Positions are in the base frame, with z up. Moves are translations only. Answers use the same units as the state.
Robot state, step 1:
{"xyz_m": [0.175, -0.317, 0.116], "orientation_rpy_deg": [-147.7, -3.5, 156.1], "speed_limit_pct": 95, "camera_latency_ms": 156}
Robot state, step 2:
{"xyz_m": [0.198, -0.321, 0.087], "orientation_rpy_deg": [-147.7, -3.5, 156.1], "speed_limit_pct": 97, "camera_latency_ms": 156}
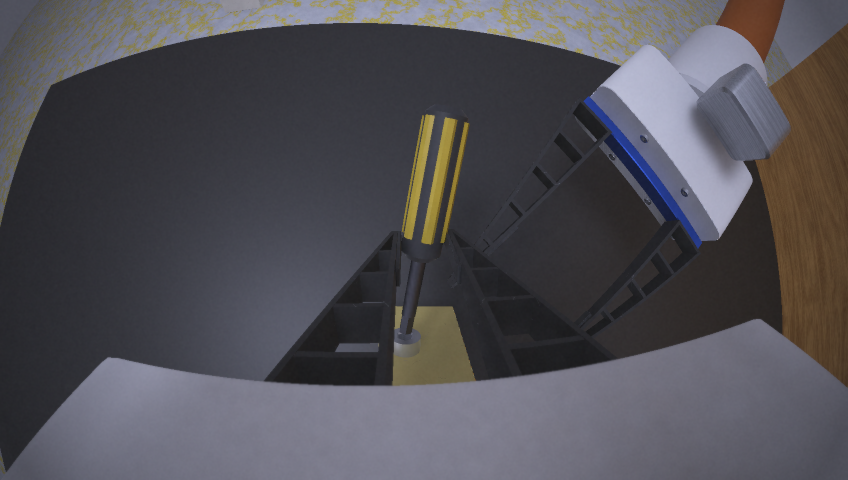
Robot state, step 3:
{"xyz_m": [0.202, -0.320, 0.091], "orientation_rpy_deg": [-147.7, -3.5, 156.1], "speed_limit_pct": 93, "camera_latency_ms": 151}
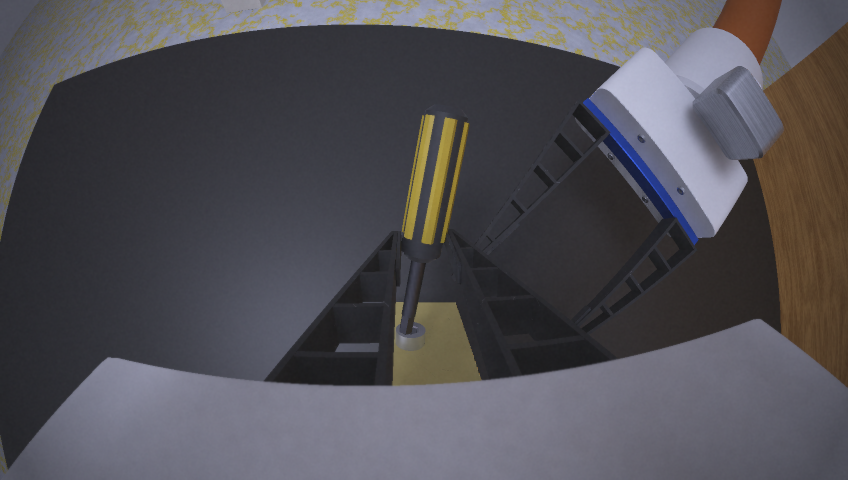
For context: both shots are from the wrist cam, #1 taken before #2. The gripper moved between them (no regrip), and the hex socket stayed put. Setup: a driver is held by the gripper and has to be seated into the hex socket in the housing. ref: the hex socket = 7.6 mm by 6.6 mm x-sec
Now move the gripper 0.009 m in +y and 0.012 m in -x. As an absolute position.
[0.190, -0.311, 0.091]
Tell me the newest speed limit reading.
93%
